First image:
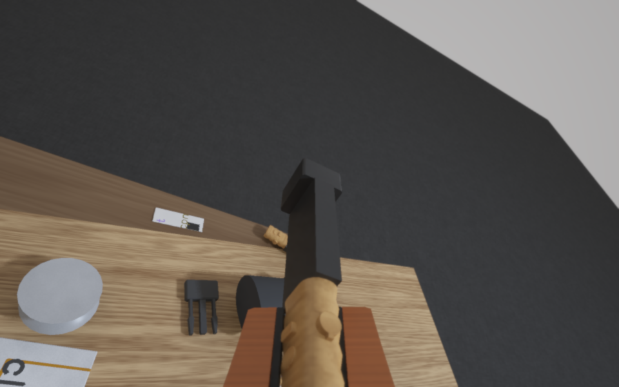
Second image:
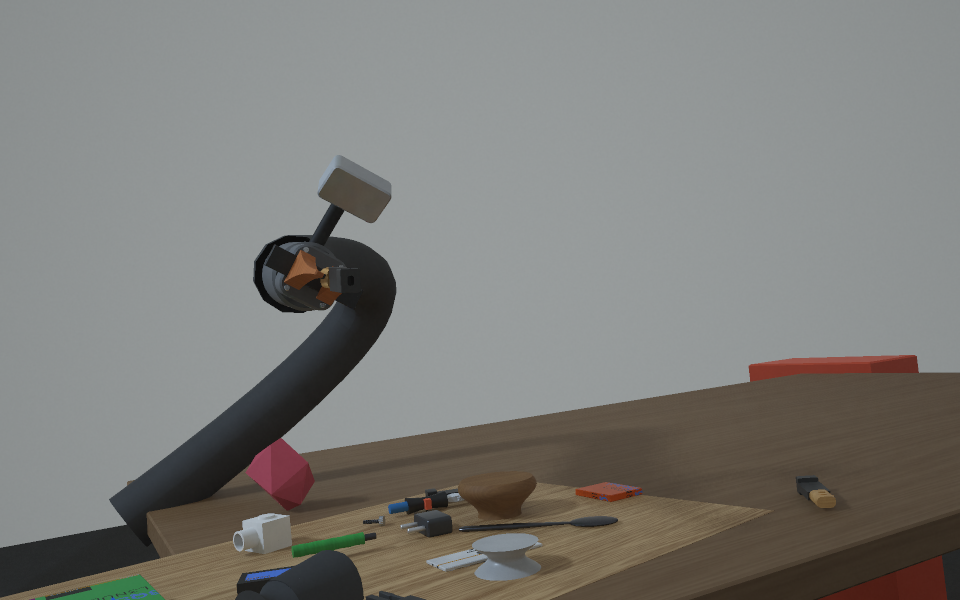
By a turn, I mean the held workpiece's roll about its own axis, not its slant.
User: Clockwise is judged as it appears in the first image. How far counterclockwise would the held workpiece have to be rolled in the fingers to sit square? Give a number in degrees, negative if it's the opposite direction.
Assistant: 30
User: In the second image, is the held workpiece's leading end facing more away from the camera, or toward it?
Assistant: toward
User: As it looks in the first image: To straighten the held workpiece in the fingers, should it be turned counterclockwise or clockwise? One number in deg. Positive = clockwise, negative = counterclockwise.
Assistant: -30
